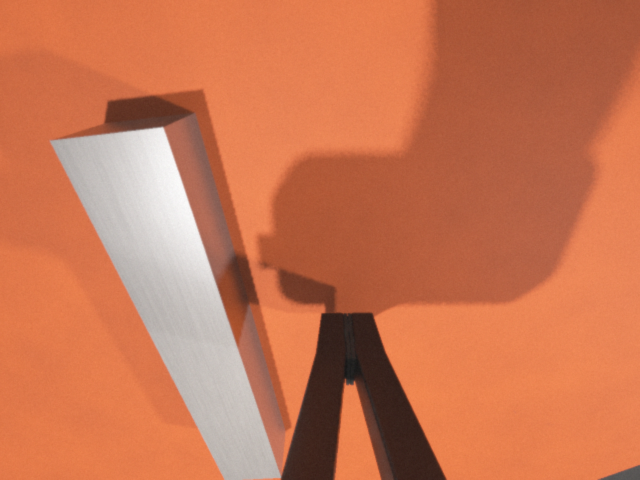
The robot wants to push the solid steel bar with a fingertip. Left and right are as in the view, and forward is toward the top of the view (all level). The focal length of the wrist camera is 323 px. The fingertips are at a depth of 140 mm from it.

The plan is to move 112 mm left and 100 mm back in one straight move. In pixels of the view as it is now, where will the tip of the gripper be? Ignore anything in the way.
(149, 449)

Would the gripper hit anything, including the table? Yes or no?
Yes

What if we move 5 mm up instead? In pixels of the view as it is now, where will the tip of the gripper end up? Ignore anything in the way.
(347, 334)

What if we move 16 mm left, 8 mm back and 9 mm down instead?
(310, 323)

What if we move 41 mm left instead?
(253, 325)

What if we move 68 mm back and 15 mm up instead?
(342, 446)

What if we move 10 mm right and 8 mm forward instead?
(371, 312)

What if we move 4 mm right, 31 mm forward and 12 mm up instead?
(362, 287)
